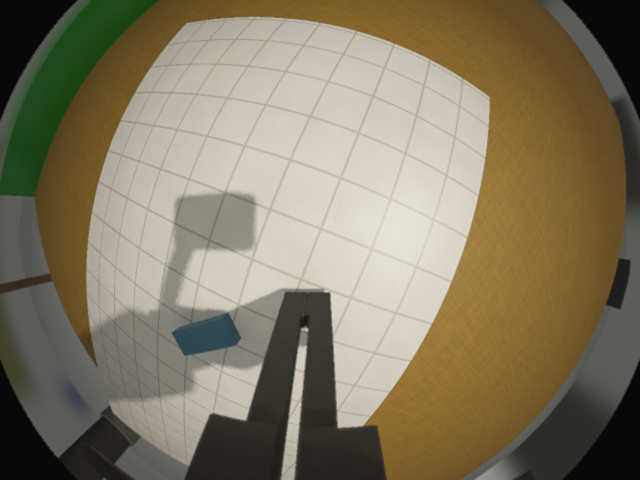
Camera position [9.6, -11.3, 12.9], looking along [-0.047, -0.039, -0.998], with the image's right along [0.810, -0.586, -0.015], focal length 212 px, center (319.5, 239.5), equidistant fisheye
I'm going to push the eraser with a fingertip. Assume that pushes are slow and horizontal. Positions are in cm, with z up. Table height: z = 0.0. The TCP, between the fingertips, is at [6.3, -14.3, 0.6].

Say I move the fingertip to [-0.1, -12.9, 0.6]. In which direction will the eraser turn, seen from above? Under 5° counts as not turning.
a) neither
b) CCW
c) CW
a

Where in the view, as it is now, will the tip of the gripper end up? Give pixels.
[223, 329]

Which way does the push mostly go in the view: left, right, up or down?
left

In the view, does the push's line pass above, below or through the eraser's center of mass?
Through it
